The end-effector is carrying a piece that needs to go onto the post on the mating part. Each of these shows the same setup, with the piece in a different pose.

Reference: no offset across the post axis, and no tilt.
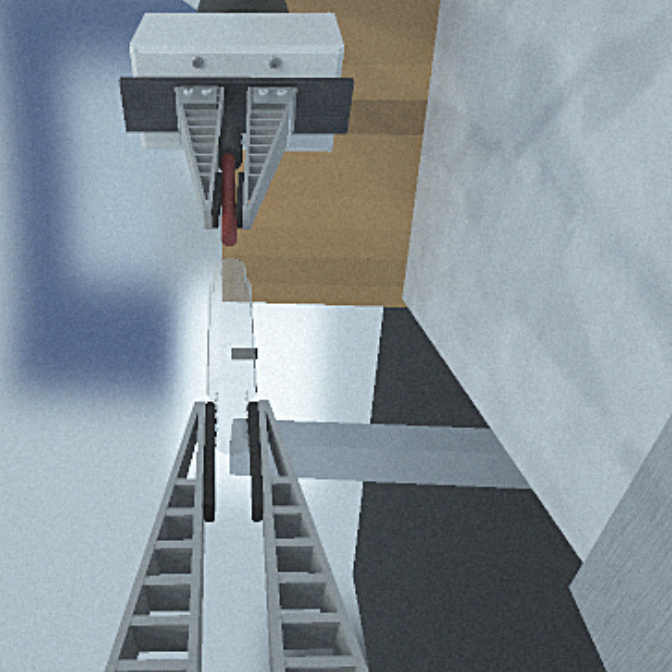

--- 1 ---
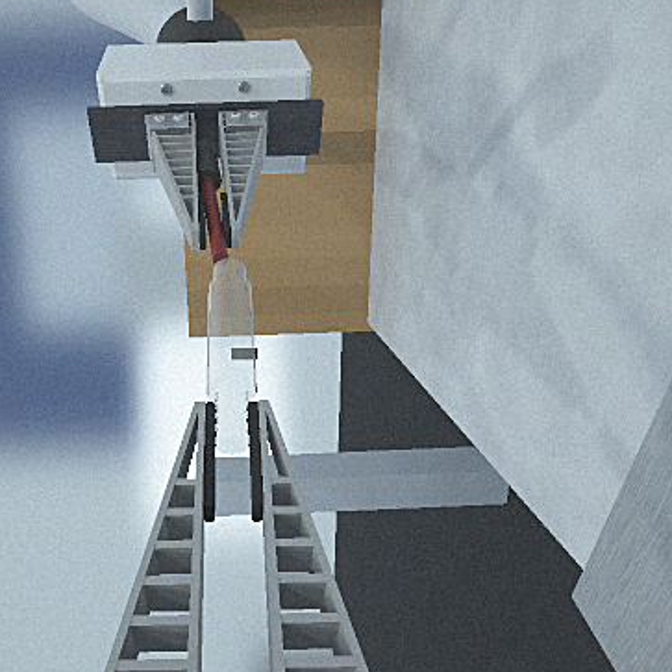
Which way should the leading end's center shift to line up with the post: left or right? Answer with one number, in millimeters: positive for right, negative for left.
-2.2
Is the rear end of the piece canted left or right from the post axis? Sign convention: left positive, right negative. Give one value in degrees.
6
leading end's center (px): x=229, y=270
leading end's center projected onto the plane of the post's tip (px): x=227, y=258

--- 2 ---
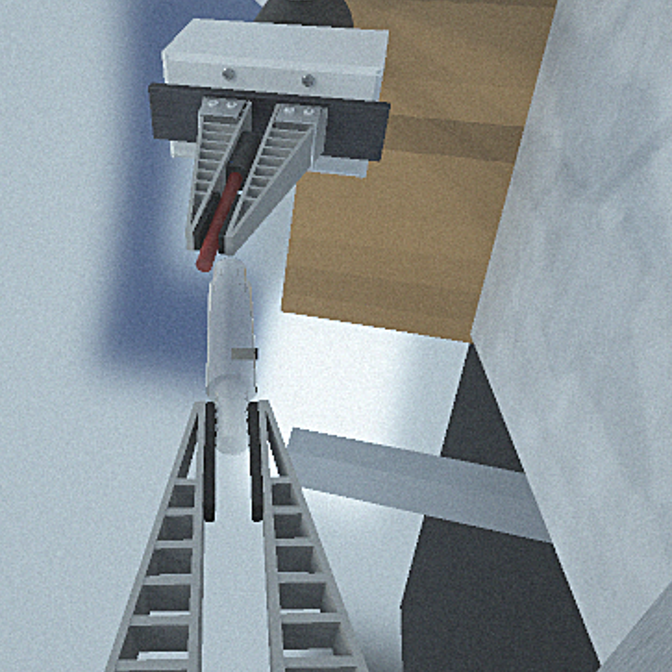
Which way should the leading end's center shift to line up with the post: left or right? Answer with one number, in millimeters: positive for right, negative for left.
-8.1
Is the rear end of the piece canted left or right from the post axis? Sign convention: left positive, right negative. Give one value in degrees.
-11
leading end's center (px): x=229, y=270
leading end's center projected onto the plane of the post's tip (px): x=230, y=268

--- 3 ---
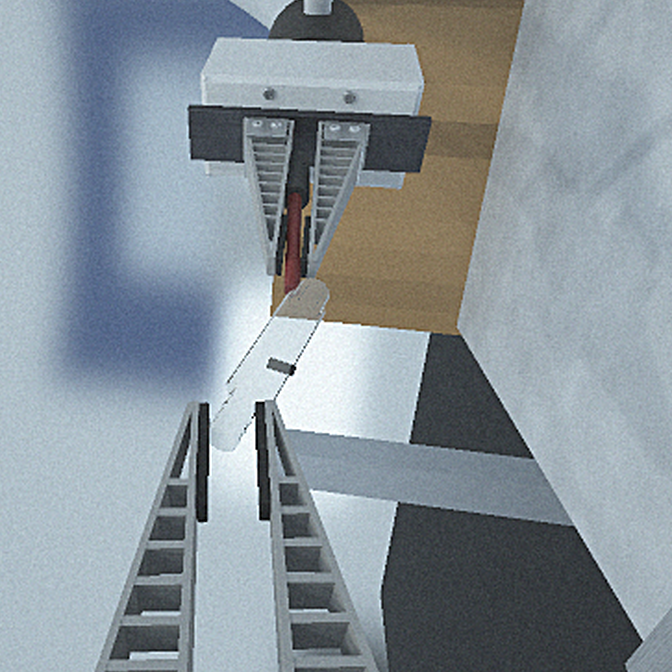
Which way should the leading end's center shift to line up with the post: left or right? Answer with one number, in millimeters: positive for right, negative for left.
-6.7
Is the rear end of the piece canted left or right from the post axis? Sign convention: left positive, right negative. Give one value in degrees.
20
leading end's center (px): x=314, y=291
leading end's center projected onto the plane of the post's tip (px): x=314, y=285

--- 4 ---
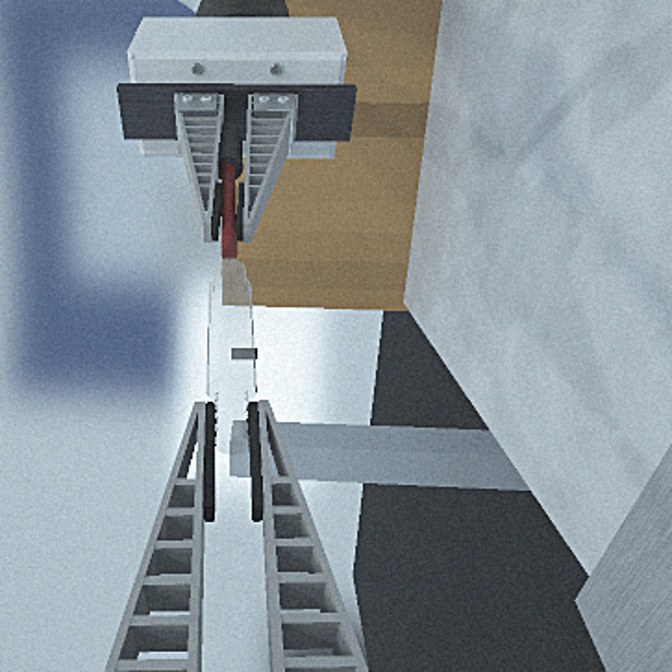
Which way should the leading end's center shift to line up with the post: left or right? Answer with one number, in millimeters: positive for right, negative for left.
0.0
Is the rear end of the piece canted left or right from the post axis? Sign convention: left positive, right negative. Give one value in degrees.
0
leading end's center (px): x=229, y=270
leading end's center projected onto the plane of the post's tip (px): x=229, y=254

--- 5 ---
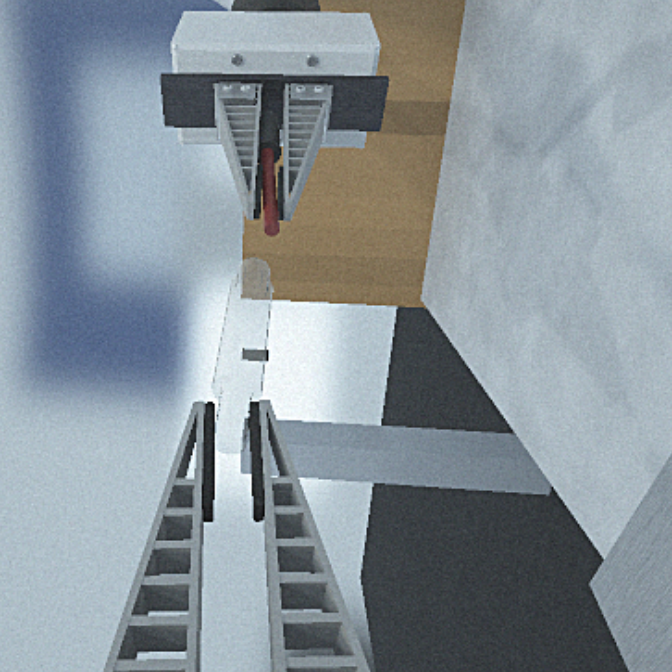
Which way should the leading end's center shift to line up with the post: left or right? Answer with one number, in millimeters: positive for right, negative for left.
6.3
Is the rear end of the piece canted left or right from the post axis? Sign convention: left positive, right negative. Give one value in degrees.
6
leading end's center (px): x=254, y=269
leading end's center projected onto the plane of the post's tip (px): x=253, y=224
